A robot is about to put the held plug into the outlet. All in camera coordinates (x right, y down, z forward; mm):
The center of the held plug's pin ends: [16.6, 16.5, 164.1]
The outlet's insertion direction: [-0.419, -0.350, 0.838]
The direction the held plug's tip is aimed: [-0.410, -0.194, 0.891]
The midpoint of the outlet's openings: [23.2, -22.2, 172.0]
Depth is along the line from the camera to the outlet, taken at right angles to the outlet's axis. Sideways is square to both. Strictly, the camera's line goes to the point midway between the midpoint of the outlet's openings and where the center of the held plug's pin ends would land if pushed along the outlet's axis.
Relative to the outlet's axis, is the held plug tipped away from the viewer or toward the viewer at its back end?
Toward
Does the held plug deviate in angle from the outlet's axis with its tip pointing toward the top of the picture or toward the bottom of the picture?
Down
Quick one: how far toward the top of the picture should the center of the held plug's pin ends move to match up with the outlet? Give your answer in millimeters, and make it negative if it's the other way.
35.3
